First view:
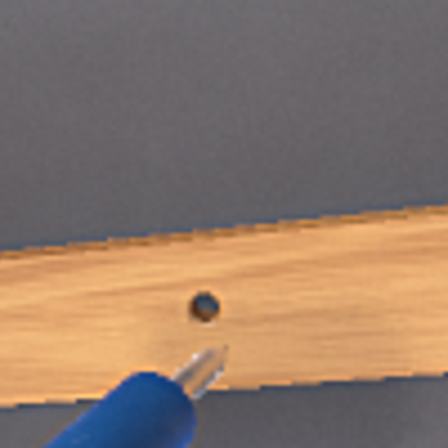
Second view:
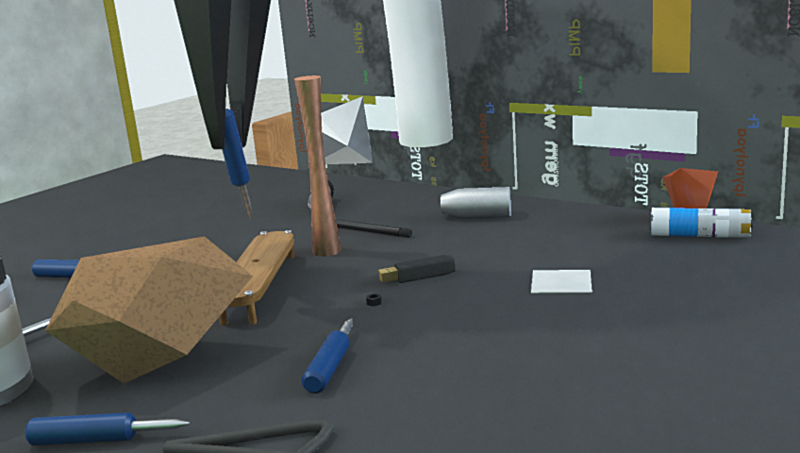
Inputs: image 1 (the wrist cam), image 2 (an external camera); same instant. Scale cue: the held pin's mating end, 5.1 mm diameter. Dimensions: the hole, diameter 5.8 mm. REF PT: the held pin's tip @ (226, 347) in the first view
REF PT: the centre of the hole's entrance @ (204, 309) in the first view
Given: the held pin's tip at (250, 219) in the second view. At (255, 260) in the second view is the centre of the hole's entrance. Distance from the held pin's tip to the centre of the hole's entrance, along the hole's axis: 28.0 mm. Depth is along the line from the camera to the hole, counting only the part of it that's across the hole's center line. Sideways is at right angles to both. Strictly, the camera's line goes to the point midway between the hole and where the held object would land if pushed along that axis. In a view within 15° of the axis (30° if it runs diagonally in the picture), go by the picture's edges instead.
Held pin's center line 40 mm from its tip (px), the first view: (128, 438)
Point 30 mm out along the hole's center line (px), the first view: (173, 368)
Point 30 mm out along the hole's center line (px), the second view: (250, 220)
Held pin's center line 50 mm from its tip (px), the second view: (234, 155)
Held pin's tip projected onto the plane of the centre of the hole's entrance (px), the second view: (255, 255)
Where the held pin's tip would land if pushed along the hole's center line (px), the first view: (249, 293)
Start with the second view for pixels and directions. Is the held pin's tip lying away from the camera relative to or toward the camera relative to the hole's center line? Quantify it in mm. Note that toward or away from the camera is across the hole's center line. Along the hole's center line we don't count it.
Away, 9 mm
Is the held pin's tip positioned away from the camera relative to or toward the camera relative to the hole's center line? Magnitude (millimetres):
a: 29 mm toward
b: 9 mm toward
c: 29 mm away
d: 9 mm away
d
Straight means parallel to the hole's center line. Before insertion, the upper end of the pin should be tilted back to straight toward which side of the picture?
Right
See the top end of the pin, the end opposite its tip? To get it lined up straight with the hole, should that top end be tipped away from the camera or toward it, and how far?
Away from the camera, 10 degrees.
